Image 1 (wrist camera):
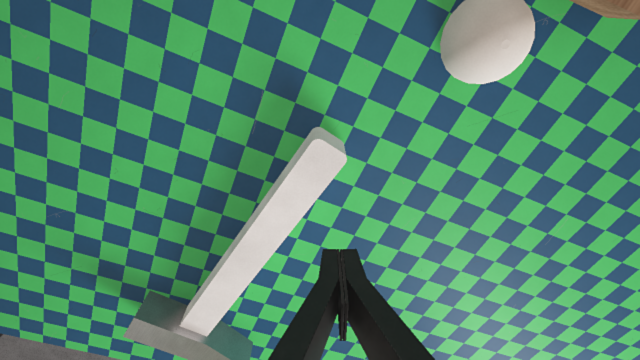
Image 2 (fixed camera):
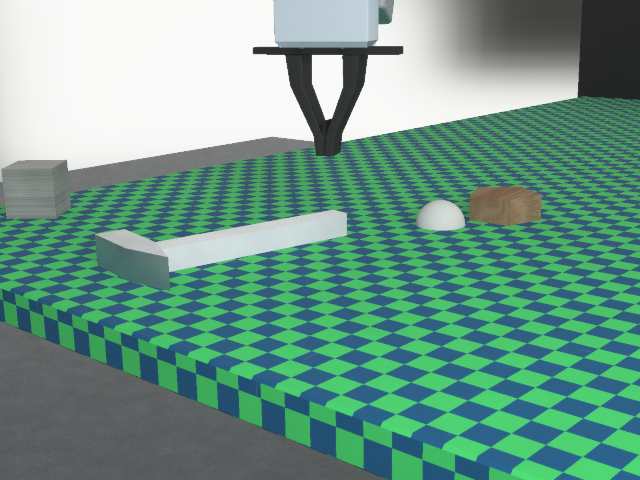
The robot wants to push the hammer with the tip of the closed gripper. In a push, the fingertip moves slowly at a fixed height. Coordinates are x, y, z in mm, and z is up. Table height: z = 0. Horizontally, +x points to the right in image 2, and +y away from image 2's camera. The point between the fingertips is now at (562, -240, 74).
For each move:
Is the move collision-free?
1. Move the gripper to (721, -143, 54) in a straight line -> Yes.
